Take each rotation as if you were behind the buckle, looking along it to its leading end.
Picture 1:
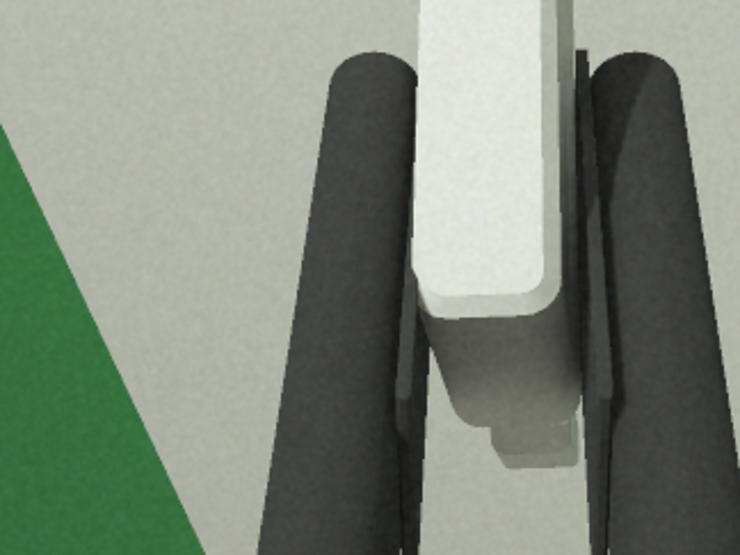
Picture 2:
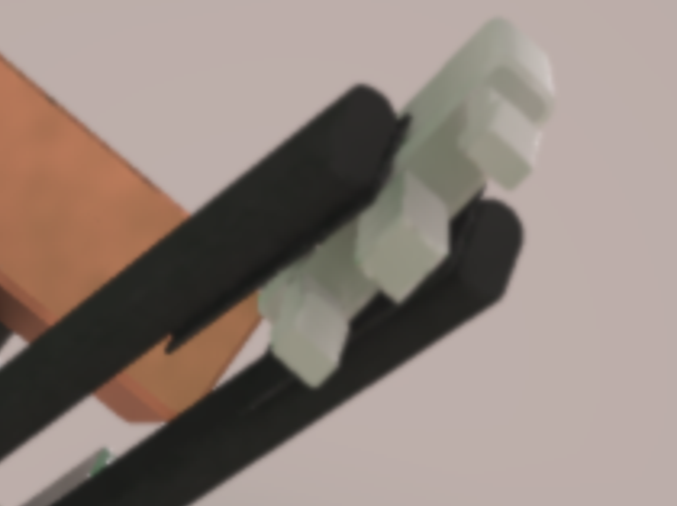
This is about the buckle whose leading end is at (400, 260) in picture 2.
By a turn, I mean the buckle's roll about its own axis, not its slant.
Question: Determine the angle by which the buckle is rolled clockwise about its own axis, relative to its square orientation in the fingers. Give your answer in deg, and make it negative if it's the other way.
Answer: 0
